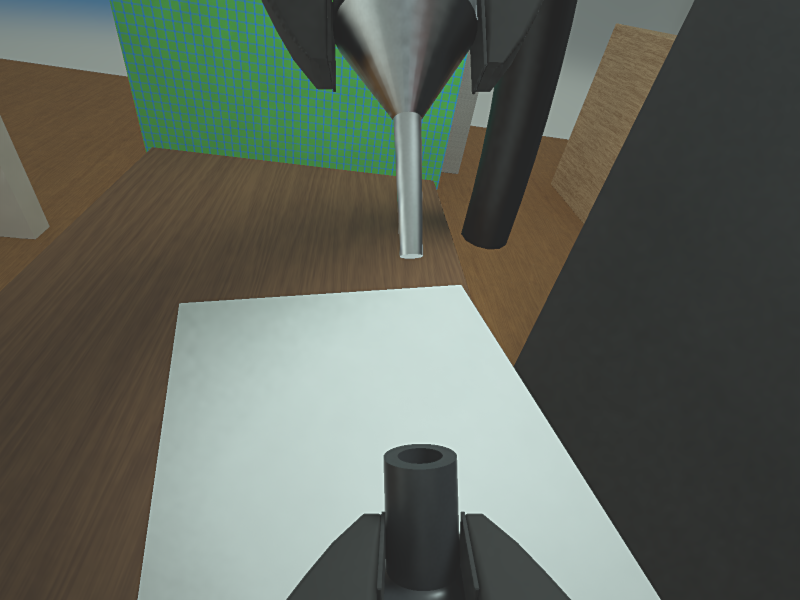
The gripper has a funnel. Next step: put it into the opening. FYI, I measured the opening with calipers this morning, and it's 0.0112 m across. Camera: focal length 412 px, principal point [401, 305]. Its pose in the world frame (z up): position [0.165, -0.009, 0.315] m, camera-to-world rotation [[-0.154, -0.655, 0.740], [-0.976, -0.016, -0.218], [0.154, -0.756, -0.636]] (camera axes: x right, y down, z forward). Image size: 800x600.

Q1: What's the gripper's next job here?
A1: Tilt the funnel's tail end 3° towards the camera, pivoting on its tip. Move the funnel 5.5 mm towards the camera. Then push it straight in.

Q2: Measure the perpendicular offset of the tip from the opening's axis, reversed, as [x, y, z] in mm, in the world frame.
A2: [-4.1, 0.4, 3.7]

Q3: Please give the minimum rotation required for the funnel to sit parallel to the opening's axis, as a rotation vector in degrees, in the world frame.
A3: [0, -3, 1]

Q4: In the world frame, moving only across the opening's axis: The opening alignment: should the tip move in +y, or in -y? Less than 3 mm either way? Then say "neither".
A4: neither
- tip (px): [411, 256]
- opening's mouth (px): [420, 455]
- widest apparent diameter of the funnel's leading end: 23 px
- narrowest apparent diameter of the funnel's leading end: 4 px
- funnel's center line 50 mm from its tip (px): [406, 74]
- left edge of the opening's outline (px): [397, 455]
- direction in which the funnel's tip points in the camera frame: [0.03, 1.00, -0.07]
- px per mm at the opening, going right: 4.0
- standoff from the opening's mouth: 50.3 mm
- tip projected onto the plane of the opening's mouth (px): [416, 448]
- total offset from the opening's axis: 5.5 mm
